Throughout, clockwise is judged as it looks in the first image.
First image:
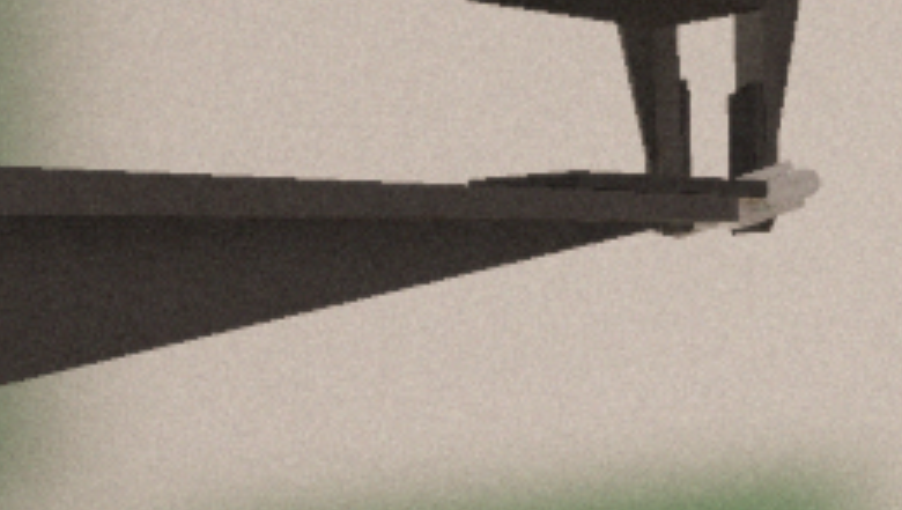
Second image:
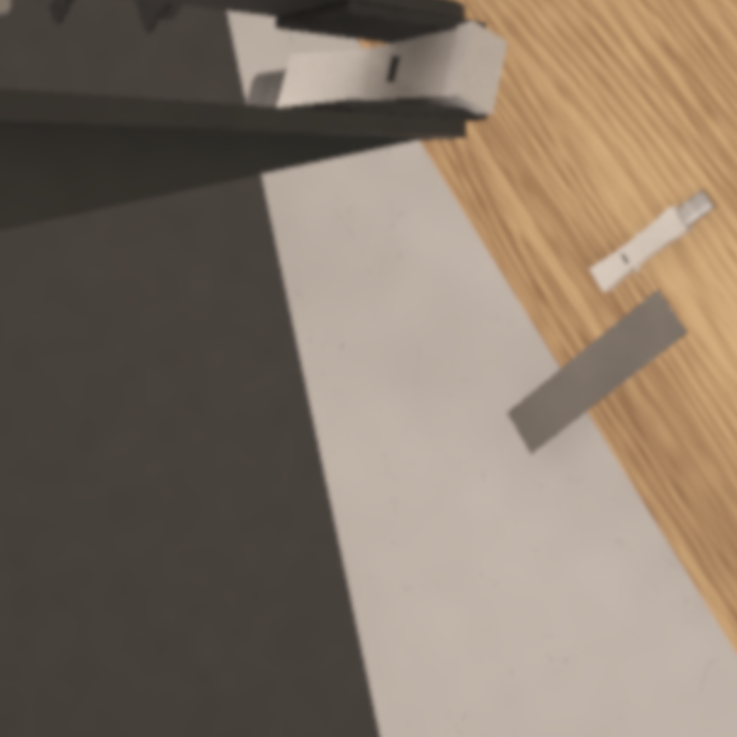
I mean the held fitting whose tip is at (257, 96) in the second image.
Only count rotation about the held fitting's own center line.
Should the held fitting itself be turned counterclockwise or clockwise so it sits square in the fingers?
clockwise
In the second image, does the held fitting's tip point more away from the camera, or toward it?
away
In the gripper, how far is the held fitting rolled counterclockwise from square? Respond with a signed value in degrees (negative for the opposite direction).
17
